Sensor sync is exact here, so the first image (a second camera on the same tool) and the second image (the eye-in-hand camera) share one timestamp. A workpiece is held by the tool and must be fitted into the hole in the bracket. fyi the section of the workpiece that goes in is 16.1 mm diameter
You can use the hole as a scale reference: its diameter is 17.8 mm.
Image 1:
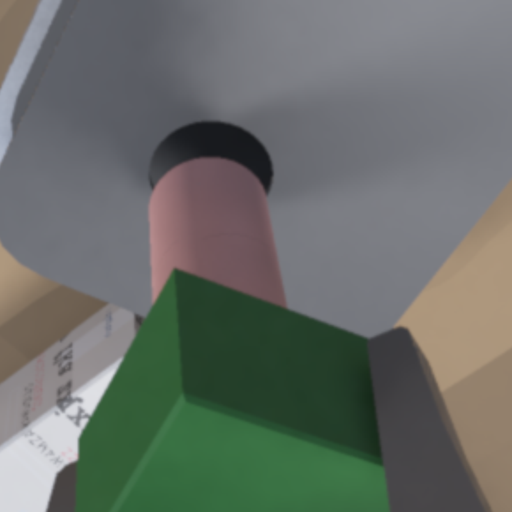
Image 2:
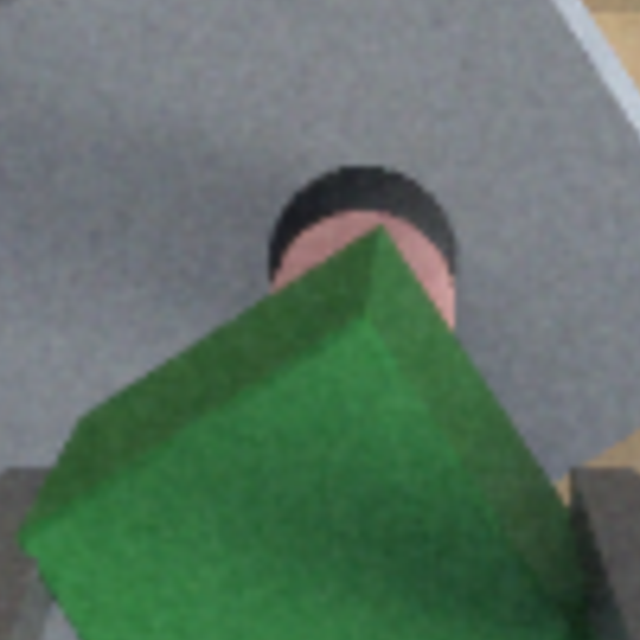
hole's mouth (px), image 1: (211, 175)
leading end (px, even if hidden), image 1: (207, 204)
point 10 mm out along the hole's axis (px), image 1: (210, 214)
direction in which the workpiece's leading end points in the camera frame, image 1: [-0.06, -0.59, 0.81]
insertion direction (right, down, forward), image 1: [0.02, -0.62, 0.79]
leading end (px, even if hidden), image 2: (364, 297)
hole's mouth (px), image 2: (363, 260)
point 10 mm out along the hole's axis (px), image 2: (365, 293)
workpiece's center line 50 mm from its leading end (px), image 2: (317, 542)
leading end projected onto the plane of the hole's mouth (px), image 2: (362, 268)
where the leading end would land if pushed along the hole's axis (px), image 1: (208, 170)

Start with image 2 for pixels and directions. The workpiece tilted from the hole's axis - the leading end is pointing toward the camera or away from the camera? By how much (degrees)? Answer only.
away, 0.5 degrees

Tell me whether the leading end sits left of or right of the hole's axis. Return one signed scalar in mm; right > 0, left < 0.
-0.1

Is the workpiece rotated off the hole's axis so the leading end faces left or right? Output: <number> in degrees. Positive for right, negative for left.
4.7

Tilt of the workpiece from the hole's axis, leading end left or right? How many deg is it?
right, 4.7 degrees

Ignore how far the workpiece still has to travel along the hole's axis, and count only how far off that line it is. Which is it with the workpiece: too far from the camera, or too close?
Too far from the camera, 0.8 mm.

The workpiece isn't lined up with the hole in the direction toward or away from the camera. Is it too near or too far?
Too far
